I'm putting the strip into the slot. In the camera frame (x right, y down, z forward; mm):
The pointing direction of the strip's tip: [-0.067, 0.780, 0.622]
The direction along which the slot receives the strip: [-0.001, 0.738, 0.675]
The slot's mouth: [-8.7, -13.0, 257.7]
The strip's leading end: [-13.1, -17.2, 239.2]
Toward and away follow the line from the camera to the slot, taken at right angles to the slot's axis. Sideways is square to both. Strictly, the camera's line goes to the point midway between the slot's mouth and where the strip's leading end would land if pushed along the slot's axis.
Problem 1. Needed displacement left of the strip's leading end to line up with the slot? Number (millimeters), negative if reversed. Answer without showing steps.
-5

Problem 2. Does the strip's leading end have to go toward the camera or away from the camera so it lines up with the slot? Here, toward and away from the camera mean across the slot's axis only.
Away

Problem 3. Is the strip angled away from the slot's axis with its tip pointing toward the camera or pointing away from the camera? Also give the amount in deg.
3.7° toward

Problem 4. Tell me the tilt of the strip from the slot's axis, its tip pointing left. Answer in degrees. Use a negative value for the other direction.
4.0
